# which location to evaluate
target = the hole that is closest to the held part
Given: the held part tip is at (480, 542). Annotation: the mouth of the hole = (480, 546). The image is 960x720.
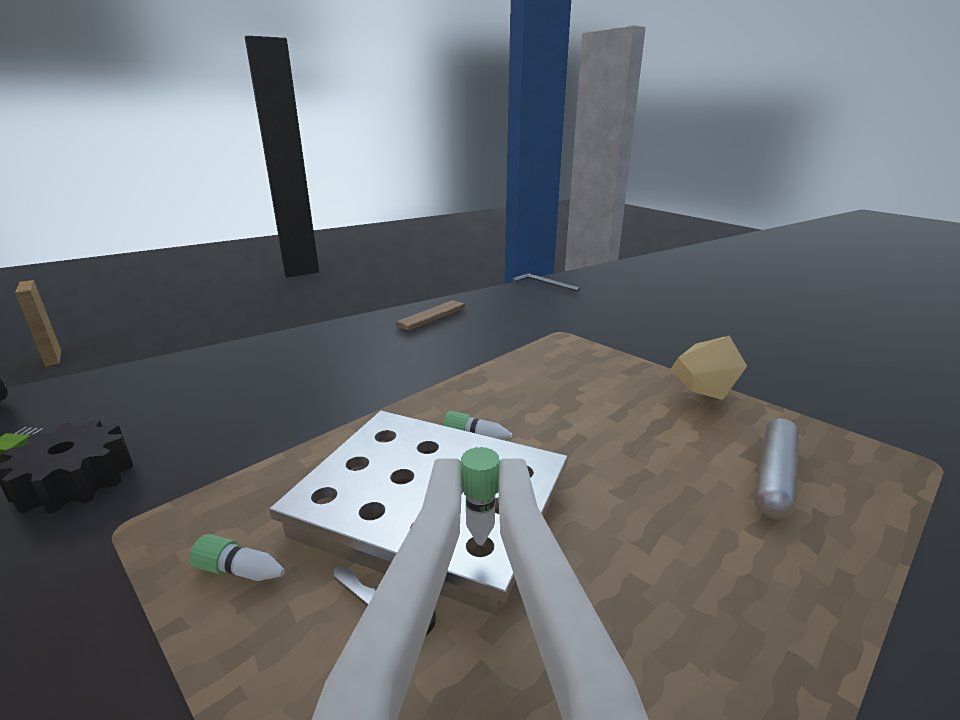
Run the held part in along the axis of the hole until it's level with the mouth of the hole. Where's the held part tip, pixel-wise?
(480, 557)
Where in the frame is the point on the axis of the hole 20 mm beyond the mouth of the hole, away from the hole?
(480, 505)
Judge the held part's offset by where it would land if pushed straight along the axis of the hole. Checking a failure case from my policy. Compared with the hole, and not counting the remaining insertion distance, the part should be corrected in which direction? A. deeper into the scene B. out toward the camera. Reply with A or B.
A
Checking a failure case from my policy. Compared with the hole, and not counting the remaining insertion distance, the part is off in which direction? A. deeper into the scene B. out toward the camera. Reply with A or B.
B
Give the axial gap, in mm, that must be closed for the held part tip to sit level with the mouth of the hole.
7 mm
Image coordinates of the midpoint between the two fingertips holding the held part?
(479, 475)
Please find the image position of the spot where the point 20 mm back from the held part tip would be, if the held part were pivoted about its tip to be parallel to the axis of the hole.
(480, 500)
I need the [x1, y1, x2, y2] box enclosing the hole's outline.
[465, 535, 494, 557]
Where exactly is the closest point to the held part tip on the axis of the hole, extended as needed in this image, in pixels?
(480, 531)
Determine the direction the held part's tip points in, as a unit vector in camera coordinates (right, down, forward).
[0.00, 0.90, 0.44]
